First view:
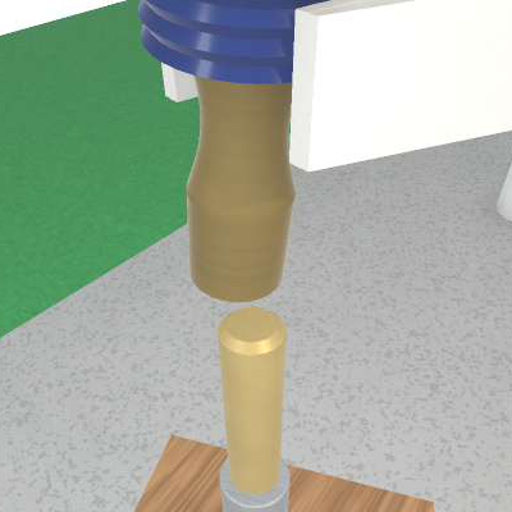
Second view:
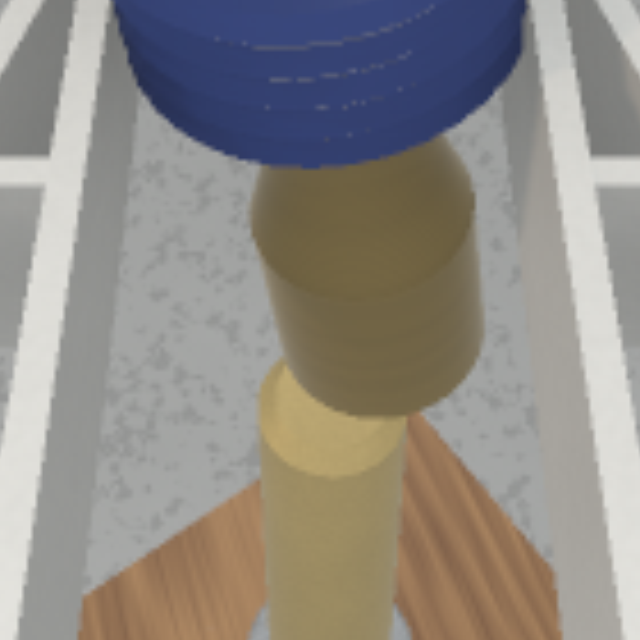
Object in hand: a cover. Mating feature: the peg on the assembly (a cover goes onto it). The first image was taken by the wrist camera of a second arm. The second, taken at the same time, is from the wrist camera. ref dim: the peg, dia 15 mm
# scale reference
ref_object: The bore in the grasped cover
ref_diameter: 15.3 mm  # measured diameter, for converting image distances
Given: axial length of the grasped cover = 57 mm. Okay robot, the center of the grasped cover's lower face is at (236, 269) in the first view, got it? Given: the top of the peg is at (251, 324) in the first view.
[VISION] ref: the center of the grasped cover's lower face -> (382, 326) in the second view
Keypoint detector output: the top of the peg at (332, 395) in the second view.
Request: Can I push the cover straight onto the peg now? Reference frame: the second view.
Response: No. Swing the cover's top 7° to the right, pivoting on its leading end. Move the cover 4.6 mm to the left. Then guide it straight on.
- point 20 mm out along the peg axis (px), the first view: (250, 245)
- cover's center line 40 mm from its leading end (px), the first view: (248, 63)
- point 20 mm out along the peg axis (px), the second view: (333, 277)
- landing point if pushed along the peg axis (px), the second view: (378, 393)
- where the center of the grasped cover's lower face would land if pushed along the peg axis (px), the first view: (238, 313)
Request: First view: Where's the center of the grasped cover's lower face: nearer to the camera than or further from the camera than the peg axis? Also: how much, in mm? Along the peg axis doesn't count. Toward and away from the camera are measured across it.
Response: further, 3.6 mm
